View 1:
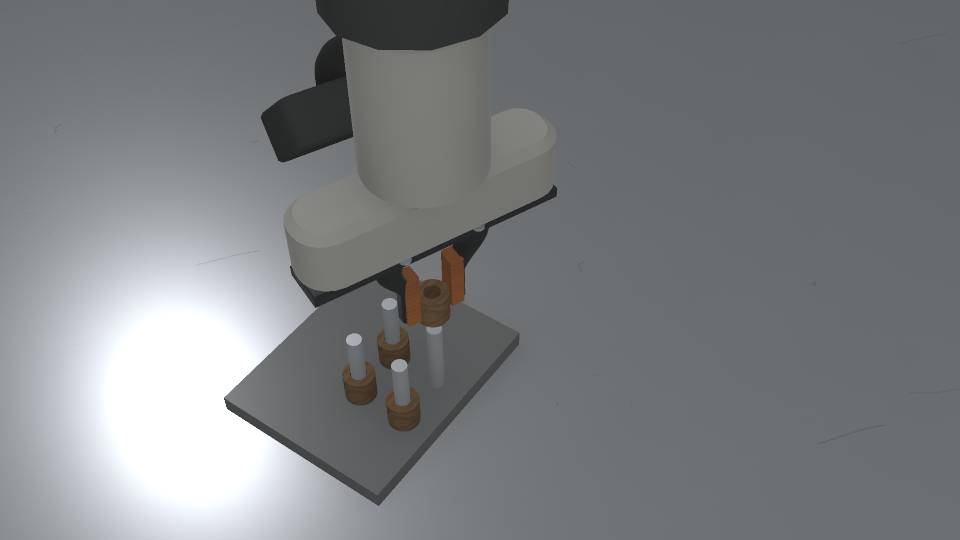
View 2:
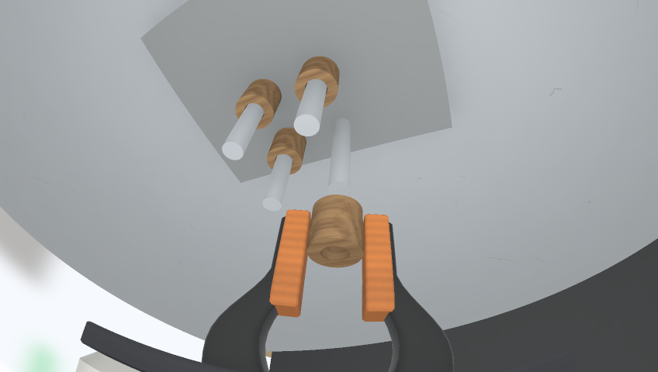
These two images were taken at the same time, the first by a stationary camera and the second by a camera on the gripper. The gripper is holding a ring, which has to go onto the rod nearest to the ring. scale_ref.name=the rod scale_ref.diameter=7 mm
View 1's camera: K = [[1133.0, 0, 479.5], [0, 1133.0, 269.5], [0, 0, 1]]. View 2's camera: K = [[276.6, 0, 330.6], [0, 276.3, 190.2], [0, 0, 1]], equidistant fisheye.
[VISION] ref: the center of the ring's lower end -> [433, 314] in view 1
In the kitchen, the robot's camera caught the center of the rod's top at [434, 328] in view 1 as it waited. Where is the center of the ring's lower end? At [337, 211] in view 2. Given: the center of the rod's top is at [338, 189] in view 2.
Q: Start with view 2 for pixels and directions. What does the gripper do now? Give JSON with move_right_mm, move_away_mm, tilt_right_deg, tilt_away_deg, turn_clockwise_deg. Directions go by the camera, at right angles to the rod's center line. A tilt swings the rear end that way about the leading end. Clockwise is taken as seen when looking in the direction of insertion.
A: {"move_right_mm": 0.0, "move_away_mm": 0.0, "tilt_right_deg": 0, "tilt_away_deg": 0, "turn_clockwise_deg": 0}
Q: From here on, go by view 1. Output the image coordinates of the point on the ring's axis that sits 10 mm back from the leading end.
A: [432, 299]
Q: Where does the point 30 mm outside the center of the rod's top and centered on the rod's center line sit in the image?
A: [431, 283]
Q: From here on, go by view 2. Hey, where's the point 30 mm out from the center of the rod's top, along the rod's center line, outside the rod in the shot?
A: [333, 272]
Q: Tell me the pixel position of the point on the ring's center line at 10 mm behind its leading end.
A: [336, 238]
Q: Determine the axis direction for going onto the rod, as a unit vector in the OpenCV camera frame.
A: [0.06, -0.71, 0.70]
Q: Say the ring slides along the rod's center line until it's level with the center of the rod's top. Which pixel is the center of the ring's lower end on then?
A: [338, 189]
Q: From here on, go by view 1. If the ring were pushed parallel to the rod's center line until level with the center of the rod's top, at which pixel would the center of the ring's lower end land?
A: [434, 328]
